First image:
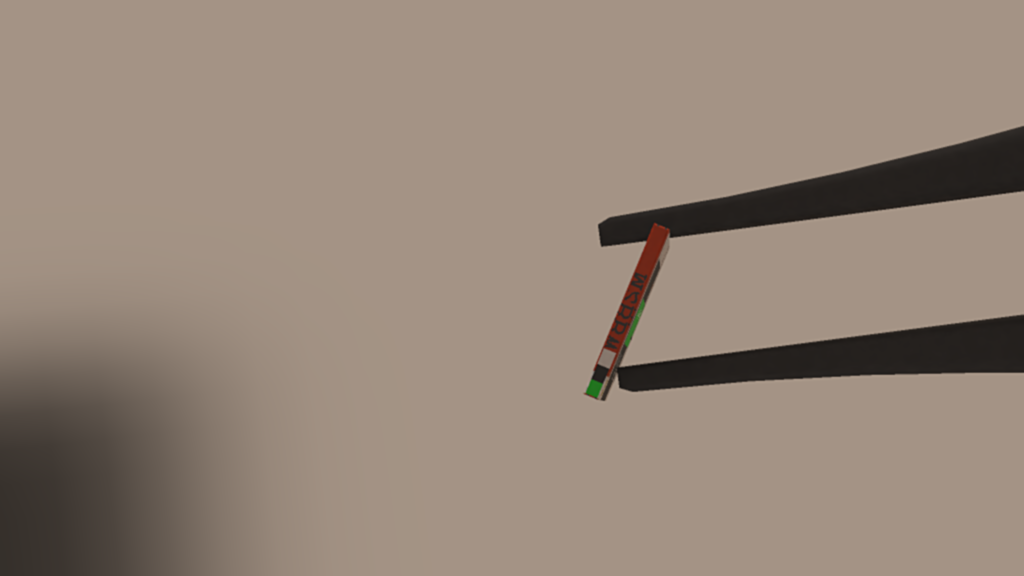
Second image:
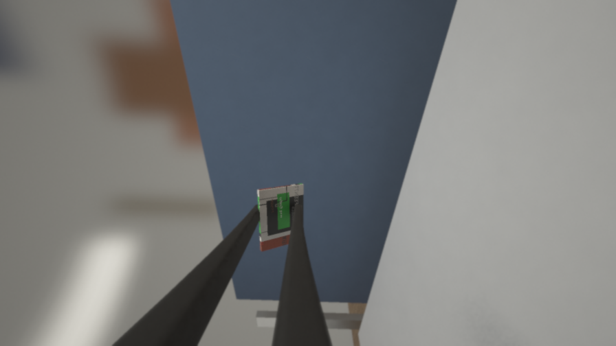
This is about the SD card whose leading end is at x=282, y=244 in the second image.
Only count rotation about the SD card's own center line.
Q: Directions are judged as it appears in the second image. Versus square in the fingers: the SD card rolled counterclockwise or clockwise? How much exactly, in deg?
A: counterclockwise, 30 degrees

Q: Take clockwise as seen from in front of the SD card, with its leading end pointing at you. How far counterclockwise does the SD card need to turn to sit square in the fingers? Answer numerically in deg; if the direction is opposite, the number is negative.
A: 30

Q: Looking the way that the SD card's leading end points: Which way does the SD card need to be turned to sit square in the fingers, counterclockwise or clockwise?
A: clockwise

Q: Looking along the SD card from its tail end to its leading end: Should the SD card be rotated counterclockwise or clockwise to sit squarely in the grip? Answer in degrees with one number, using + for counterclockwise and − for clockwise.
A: -30
